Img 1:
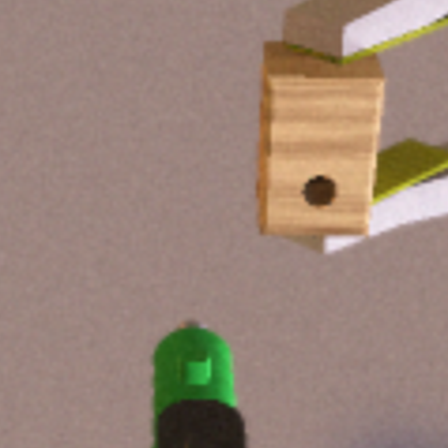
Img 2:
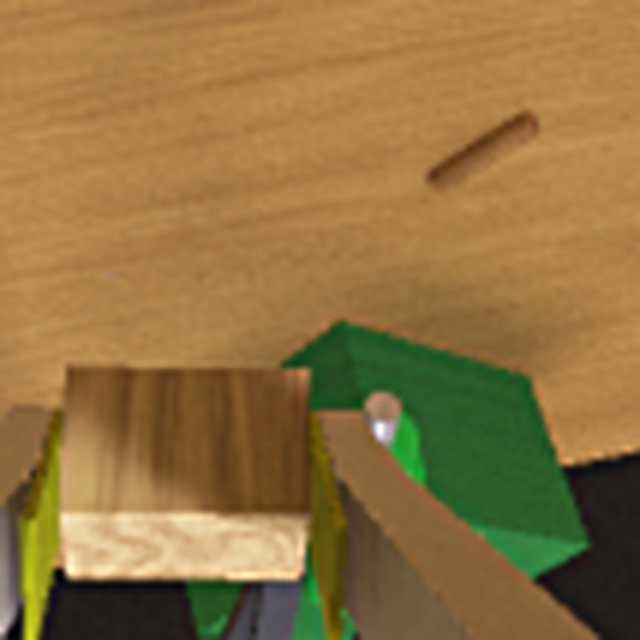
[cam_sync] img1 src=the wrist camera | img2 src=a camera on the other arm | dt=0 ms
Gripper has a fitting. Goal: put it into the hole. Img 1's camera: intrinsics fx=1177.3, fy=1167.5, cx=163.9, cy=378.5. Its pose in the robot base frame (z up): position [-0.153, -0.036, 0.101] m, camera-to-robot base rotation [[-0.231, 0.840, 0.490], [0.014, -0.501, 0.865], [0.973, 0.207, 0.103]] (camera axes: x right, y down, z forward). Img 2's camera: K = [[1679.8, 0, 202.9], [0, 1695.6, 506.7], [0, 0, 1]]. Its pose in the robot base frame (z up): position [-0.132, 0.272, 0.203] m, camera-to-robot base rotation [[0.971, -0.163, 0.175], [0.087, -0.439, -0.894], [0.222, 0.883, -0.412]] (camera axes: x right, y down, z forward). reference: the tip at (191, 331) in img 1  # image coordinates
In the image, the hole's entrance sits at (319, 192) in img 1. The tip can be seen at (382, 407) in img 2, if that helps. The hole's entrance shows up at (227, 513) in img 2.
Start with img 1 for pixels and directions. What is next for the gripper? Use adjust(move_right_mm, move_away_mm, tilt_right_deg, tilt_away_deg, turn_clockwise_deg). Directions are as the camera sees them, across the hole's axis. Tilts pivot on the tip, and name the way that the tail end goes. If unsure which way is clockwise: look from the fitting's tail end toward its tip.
adjust(18.7, -16.1, -2, 1, 0)
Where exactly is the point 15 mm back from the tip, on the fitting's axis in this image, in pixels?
(193, 389)
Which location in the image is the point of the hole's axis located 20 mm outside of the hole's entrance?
(330, 260)
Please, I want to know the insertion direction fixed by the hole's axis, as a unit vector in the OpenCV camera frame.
[0.04, -0.56, 0.83]
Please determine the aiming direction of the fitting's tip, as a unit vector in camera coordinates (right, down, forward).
[0.00, -0.54, 0.84]
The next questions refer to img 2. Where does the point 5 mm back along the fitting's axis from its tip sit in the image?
(377, 429)
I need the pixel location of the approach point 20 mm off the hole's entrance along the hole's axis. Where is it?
(222, 587)
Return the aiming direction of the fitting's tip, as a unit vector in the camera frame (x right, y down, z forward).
[0.04, -0.45, -0.89]
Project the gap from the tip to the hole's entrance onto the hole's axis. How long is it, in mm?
8.8 mm
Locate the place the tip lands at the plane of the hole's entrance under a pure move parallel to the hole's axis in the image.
(392, 368)
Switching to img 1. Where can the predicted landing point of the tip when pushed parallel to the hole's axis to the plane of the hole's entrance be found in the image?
(192, 299)
